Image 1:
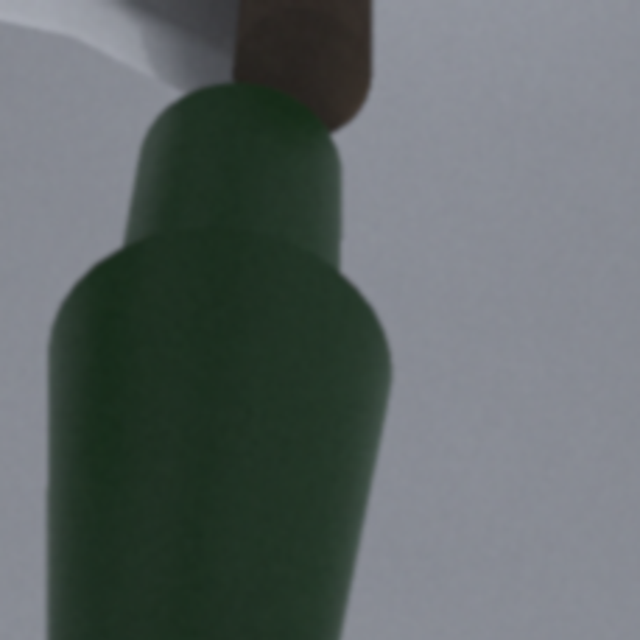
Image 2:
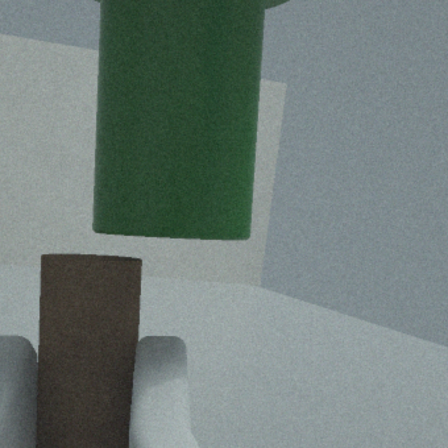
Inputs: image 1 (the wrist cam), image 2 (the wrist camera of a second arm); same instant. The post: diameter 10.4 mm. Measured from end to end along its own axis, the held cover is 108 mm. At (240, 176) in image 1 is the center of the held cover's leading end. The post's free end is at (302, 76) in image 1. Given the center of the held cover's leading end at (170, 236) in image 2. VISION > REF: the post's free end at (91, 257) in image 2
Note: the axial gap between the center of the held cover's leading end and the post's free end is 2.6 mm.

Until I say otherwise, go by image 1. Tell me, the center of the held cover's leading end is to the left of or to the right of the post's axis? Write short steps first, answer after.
Leading end at (240, 176), post at (302, 76)
Gap along the axis ≈ 2.6 mm
Pushed straight on, it lands at (241, 158)
Its miss has a component of 53.4 px to the left
Scale that way ≈ 13.19 px/mm
Offset = 53.4 / 13.19 = 4.0 mm
=> Left
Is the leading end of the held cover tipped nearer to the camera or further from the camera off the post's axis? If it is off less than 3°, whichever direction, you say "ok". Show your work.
If it were straight, the held cover would be seen about 32° from end-on
It's seen about 32° from end-on
Its back end leans 32 - 32 = 0°
=> ok
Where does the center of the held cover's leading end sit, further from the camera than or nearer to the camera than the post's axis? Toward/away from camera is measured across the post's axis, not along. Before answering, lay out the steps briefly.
Image 1: leading end at (240, 176), post at (302, 76)
Image 2: leading end at (170, 236), post at (91, 257)
Let g be the gap along the axis, d the offset away from image 1's camera, and s the offset to the right in image 1
s ≈ -4.0 mm
In image 1 it looks 7.4 mm out along the axis: 0.48 g + 0.88 d + 0.03 s = 7.4
In image 2 it looks 2.4 mm out along the axis: 1.0 g + 0.01 d + 0.06 s = 2.4
Solving: g = 2.6 mm, d = 7.1 mm
=> Further
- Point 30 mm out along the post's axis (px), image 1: (287, 325)
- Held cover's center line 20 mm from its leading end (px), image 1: (223, 339)
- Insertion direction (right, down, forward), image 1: [0.05, -0.76, 0.65]
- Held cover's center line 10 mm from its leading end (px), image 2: (176, 133)
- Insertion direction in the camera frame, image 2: [-0.05, 0.99, 0.13]
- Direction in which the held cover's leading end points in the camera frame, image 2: [-0.05, 0.99, 0.13]
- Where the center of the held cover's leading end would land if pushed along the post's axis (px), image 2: (169, 262)
